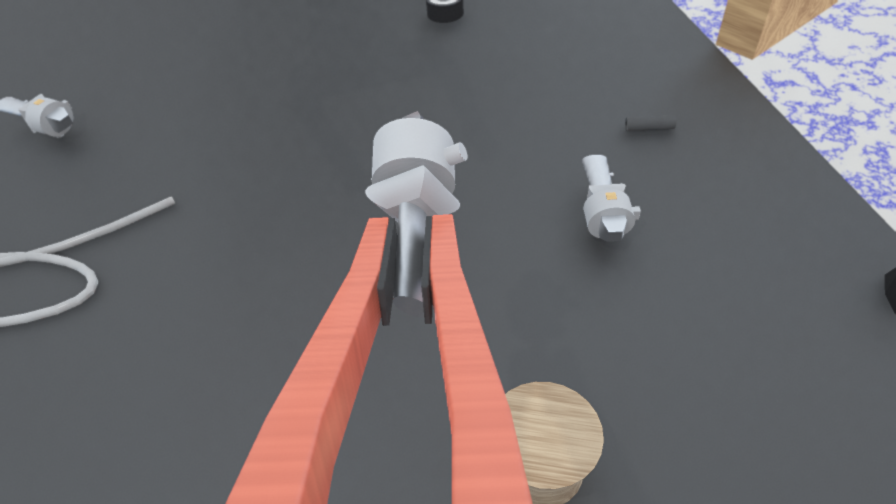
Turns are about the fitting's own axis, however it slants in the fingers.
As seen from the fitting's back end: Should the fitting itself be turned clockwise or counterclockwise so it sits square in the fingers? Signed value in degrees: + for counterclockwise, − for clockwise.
-27
